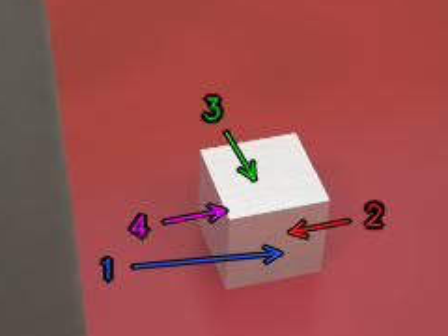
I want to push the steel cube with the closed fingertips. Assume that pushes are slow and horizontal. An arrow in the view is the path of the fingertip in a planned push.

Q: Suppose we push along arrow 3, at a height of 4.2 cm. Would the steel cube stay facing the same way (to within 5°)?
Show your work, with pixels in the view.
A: The push goes from (226, 132) to (253, 178).
In the view, it goes mostly down.
The center of mass is at (260, 210). Projected to the push's height, it's at (262, 191).
The push's line passes through the center of mass.
Pushing down, through the center of mass, slides it with almost no turn.
Answer: Yes
